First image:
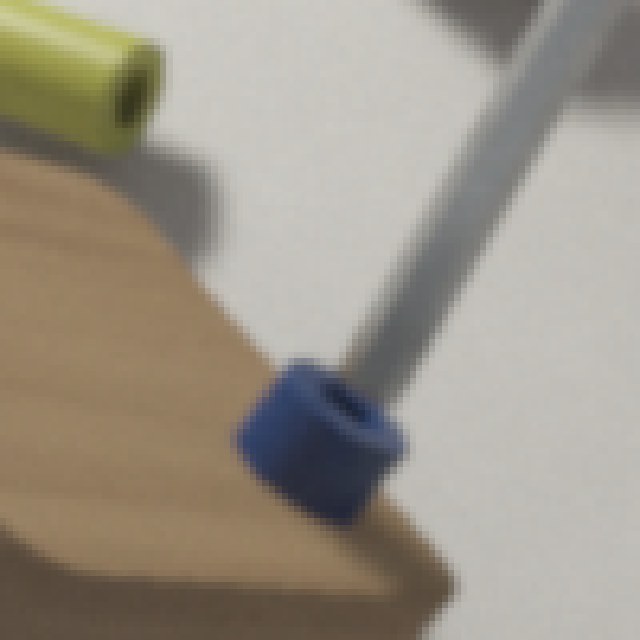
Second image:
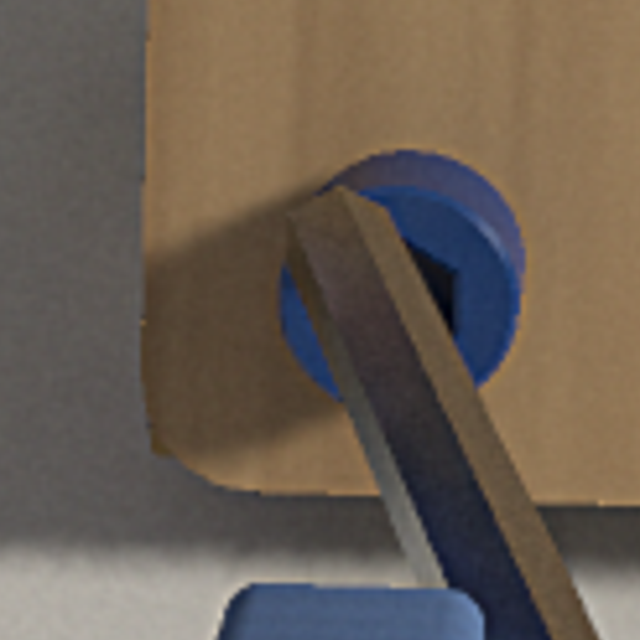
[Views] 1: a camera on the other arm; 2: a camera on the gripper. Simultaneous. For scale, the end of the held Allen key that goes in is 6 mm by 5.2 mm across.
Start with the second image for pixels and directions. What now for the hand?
Tilt the held Allen key's tail end 18° to the left and 4° nearer to the camera, pivoting on its leading end. Shift the held Allen key 4.3 mm to the right and 3.8 mm further from the camera. Then push it straight in.
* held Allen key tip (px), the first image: (363, 393)
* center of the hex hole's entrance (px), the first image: (350, 405)
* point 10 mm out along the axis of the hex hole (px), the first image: (420, 316)
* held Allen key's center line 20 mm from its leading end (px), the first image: (481, 182)
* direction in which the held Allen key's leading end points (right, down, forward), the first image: [-0.49, 0.86, 0.13]
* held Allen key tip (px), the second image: (335, 233)
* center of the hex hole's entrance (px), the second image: (398, 304)
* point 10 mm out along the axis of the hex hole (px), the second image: (383, 360)
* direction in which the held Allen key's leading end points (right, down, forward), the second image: [-0.29, -0.31, 0.91]
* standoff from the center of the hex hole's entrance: 3.3 mm
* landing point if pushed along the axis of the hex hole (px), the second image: (341, 217)
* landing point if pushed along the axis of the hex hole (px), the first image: (340, 423)
